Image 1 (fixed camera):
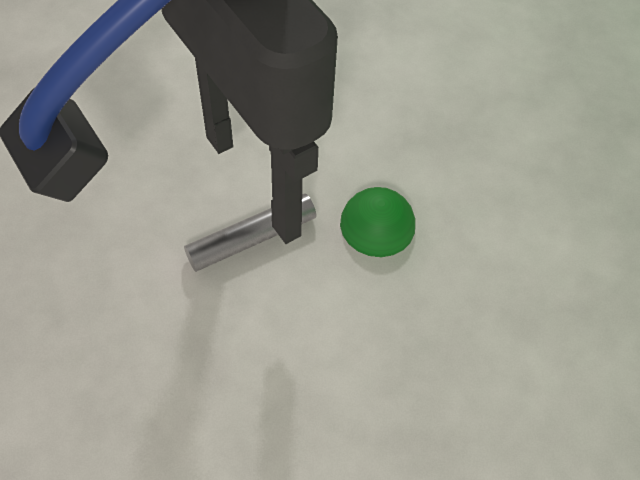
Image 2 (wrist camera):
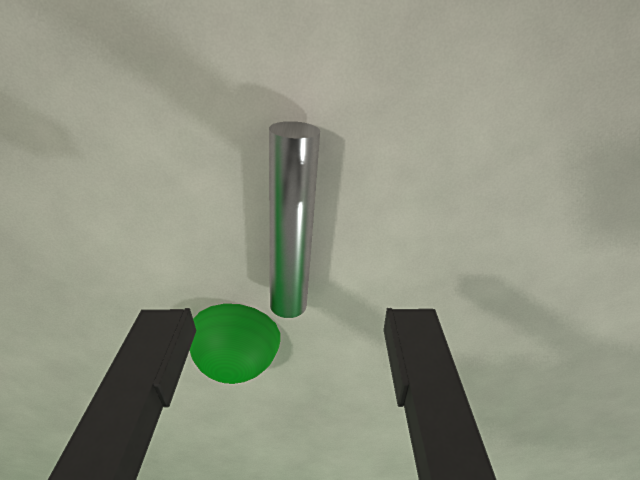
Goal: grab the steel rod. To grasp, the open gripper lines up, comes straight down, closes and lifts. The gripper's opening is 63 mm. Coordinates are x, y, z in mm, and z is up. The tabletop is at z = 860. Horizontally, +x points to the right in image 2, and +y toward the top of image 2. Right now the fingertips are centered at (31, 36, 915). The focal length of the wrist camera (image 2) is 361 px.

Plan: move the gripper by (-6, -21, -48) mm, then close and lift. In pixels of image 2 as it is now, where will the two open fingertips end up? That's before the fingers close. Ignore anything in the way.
(218, 272) and (352, 272)

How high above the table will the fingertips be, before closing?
7 mm

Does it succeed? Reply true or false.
true

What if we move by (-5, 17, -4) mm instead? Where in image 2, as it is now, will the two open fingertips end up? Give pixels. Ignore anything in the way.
(170, 272) and (372, 271)

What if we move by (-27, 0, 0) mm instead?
(111, 319) and (302, 318)
